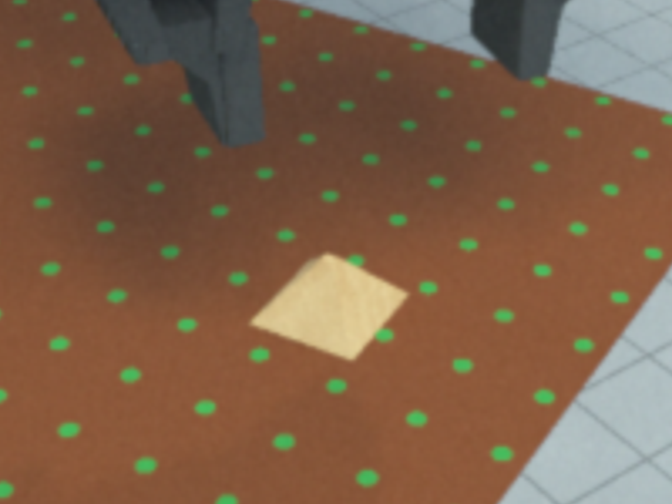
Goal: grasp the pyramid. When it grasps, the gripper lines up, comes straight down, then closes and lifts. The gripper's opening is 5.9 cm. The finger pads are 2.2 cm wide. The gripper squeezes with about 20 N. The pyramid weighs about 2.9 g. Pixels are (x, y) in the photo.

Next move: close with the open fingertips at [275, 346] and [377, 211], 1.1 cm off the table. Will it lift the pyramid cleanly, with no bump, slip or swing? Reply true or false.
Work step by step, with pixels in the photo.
Way in: clear.
The fingers overlap it by 0.4 cm from their tips.
They meet a corner or a slope.
That's too steep for friction to hold.
Answer: false
